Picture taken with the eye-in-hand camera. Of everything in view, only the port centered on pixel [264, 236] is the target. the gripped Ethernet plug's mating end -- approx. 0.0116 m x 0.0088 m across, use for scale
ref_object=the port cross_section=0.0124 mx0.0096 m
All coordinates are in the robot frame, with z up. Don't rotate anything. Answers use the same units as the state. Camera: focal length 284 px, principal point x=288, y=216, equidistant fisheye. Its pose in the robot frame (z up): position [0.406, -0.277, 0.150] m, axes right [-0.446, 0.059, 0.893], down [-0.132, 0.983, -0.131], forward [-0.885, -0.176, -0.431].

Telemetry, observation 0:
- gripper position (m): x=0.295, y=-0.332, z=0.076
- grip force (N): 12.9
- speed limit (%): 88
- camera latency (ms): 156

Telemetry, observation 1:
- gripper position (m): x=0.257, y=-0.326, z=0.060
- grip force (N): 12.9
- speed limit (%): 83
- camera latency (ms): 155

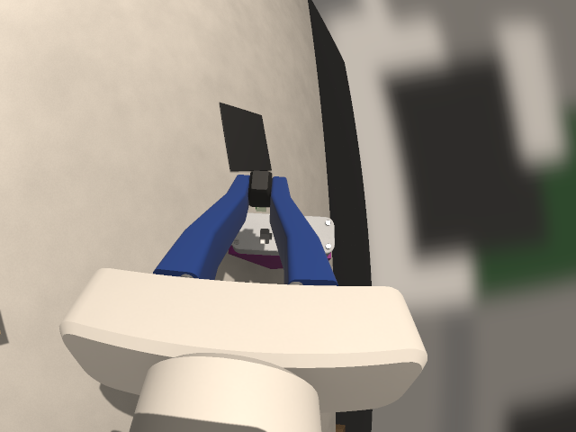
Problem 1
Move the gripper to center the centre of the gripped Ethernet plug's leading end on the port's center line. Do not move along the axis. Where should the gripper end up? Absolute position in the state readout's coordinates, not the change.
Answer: x=0.258, y=-0.314, z=0.062

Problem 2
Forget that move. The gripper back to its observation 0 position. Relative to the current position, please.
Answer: x=0.038, y=-0.006, z=0.016

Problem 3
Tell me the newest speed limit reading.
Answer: 83%
